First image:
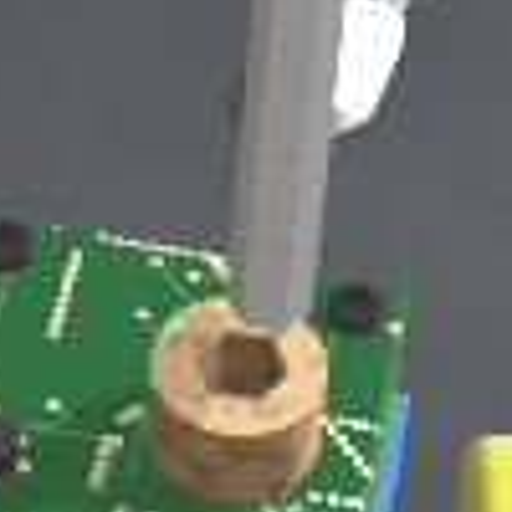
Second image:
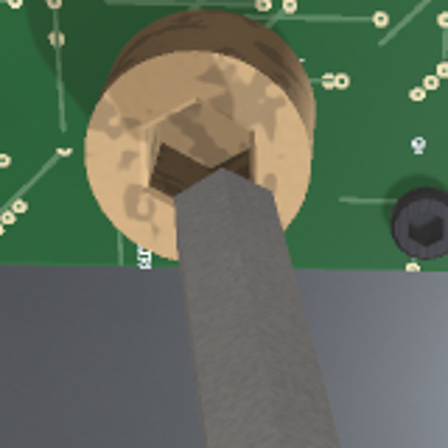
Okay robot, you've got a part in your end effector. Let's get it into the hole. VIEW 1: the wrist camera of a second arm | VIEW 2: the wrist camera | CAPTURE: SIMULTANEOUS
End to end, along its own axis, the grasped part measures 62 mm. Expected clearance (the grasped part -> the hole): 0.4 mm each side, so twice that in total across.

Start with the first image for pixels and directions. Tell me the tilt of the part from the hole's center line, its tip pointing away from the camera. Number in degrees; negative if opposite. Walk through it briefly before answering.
If it were straight, the part would be seen about 40° from end-on
It's seen about 48° from end-on
Its back end leans 48 - 40 = 8° away from the camera, so its tip points towards the camera
=> -8
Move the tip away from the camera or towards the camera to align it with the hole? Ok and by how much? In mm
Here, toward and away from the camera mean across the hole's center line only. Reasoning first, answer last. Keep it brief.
The first image: tip at (267, 307), hole at (239, 364)
The second image: tip at (224, 218), hole at (198, 160)
Let g be the gap along the axis, d the offset away from the first image's camera, and s the offset to the right in the first image
s ≈ 2.6 mm
In the first image it looks 6.3 mm out along the axis: 0.62 g + 0.78 d = 6.3
In the second image it looks 3.2 mm across the axis (right is positive): 0.93 d + 0.37 s = 3.2
Solving: g = 7.1 mm, d = 2.4 mm
=> 2.4 mm towards
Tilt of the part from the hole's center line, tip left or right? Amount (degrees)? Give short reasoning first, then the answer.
Tip at (267, 307)
30 mm back along its center line: (290, 87)
If it were straight, that would be at (284, 117)
The difference has a component of 4.0 px right
At about 9.92 px/mm, that's 4.0 / 9.92 = 0.4 mm
Its back end leans asin(0.4 / 30) = 1° that way, so its tip points left
=> 1 degree left
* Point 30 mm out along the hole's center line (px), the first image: (253, 181)
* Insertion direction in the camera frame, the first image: [-0.04, 0.66, 0.75]
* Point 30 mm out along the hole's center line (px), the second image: (160, 314)
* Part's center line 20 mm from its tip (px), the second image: (244, 323)
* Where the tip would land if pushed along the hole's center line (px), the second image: (230, 185)
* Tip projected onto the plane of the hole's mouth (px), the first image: (264, 349)
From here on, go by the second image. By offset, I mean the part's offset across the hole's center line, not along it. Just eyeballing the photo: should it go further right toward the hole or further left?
It should go further left.
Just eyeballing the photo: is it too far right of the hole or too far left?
It's too far right.
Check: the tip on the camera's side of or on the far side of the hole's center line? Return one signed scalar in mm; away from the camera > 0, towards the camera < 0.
1.6
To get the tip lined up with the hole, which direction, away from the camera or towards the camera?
Towards
